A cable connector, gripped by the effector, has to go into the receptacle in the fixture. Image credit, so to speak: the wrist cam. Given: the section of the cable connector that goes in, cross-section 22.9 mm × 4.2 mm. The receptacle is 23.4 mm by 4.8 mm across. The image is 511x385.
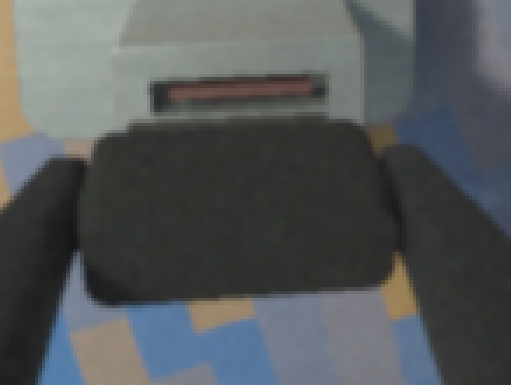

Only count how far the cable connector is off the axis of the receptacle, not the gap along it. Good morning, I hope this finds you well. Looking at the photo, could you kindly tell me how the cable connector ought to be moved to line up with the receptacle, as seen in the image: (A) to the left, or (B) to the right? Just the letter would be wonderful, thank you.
B
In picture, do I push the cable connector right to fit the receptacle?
Yes
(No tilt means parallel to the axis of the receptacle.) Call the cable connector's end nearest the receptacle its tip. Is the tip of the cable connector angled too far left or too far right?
Too far left
